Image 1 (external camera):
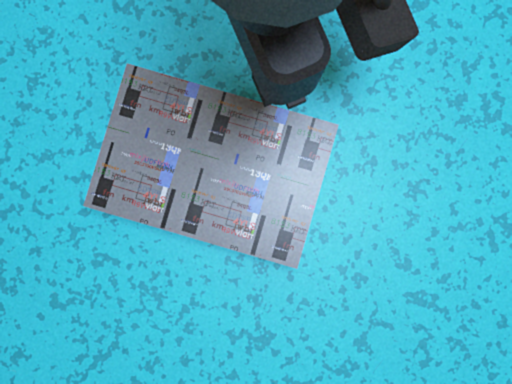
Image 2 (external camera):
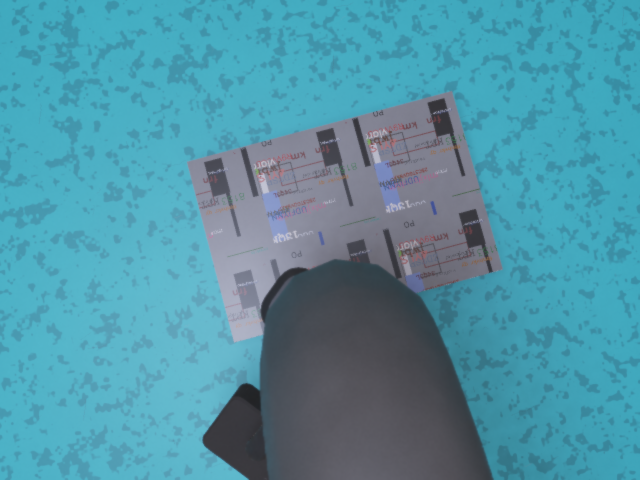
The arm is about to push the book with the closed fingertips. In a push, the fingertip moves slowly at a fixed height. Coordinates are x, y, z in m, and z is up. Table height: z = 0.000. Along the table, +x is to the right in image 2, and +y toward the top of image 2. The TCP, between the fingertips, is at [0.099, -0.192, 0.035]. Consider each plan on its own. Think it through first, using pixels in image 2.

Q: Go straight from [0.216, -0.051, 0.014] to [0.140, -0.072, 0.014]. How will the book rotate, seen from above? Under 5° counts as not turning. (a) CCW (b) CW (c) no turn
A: Center of mass: [343, 216]
Path: [492, 134] to [389, 161]
Looking along the push, its line passes 0.030 m right of the center of mass.
Pushing on the right turns it counterclockwise.
Answer: a

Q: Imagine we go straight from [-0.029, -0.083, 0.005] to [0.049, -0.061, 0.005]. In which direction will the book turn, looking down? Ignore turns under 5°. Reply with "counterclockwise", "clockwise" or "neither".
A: Center of mass: [343, 216]
Path: [162, 178] to [267, 149]
Looking along the push, its line passes 0.064 m left of the center of mass.
Pushing on the left turns it clockwise.
Answer: clockwise
